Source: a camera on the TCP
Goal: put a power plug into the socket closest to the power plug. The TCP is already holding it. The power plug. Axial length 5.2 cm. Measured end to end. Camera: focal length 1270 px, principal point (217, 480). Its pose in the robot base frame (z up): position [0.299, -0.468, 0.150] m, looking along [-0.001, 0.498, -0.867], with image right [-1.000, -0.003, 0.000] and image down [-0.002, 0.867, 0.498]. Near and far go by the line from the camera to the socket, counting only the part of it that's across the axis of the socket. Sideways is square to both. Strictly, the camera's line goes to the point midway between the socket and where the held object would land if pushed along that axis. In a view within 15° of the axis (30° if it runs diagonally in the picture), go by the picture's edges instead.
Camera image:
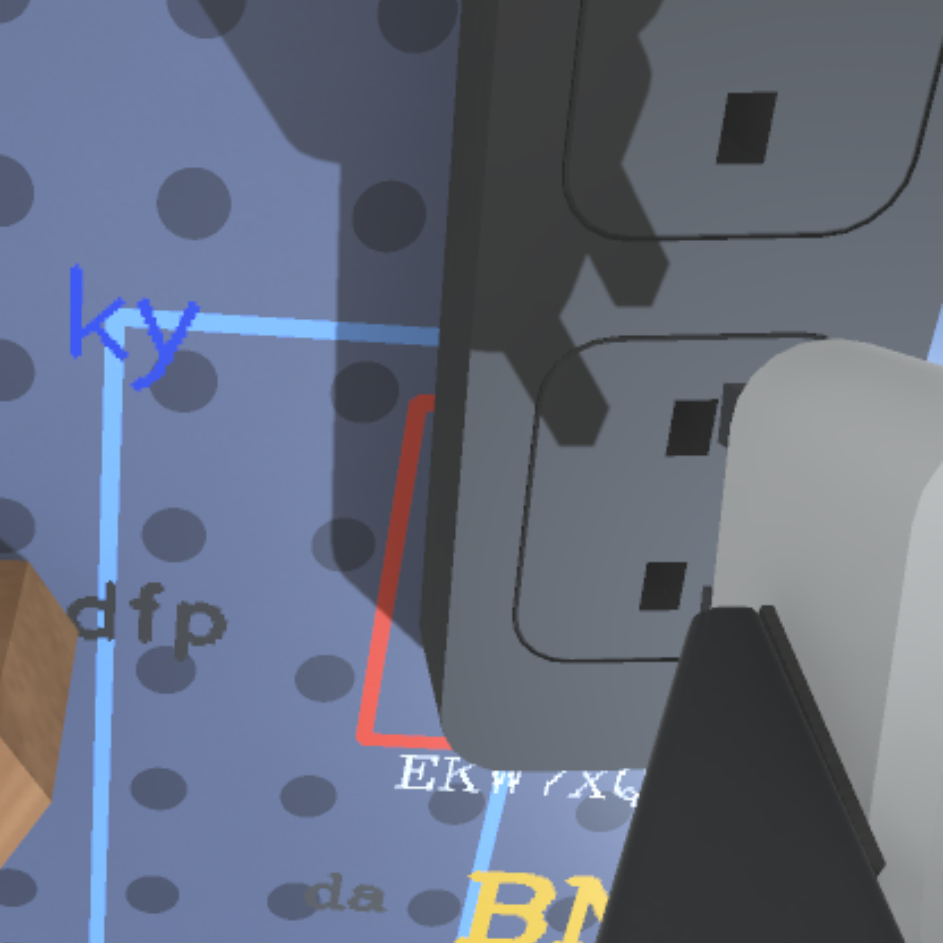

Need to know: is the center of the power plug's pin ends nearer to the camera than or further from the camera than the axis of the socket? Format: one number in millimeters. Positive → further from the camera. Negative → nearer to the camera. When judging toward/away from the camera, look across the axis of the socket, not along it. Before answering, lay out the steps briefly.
Leading end at (727, 514), socket at (676, 510)
Gap along the axis ≈ 14.7 mm
Pushed straight in, it lands at (683, 447)
Its miss has a component of 51.5 px nearer to the camera
Scale that way ≈ 7.07 px/mm
Offset = 51.5 / 7.07 = 7.3 mm
So: -7.3
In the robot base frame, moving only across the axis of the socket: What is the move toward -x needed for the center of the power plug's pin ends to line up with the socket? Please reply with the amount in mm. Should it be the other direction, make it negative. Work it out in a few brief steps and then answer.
Move to the right ≈ -4.3 mm, along [-0.81, -0.59, 0.00]
Move further from the camera ≈ 7.3 mm, along [-0.59, 0.81, 0.00]
x: -4.3 × -0.81 + 7.3 × -0.59 = -0.8 mm
So: 0.8
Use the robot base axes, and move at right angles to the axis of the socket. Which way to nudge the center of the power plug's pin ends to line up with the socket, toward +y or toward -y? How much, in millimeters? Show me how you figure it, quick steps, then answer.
Move to the right ≈ -4.3 mm, along [-0.81, -0.59, 0.00]
Move further from the camera ≈ 7.3 mm, along [-0.59, 0.81, 0.00]
y: -4.3 × -0.59 + 7.3 × 0.81 = 8.4 mm
So: +y, 8.4 mm
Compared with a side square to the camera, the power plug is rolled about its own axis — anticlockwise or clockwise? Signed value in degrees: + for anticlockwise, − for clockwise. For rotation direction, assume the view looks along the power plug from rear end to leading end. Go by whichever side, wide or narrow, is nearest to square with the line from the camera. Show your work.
Across its leading end, its midline runs from (713, 639) to (741, 381)
Square to the camera, that would run from (640, 616) to (817, 406)
So it's rolled about 35° anticlockwise
So: 35
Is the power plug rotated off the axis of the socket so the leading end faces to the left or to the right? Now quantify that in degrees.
left, 9°
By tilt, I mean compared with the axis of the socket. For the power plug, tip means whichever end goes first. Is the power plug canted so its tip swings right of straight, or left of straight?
Left
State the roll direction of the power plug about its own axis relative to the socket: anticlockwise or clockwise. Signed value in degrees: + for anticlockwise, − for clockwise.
-1
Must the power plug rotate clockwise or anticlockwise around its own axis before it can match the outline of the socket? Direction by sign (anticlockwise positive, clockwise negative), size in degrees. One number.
1
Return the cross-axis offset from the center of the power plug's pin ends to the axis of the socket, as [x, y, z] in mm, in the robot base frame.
[-0.8, 8.4, 0.0]
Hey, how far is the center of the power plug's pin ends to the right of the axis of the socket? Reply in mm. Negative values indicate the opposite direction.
4.3
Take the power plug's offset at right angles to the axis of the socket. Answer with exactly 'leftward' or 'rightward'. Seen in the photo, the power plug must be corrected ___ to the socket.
leftward
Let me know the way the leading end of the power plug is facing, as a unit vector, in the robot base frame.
[0.00, 0.26, -0.97]
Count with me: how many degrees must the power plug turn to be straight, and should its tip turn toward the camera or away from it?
12 degrees, toward the camera.
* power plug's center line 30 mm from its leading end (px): (867, 616)
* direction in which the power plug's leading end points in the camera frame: [0.00, -0.26, 0.97]
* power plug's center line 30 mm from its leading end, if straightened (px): (849, 697)
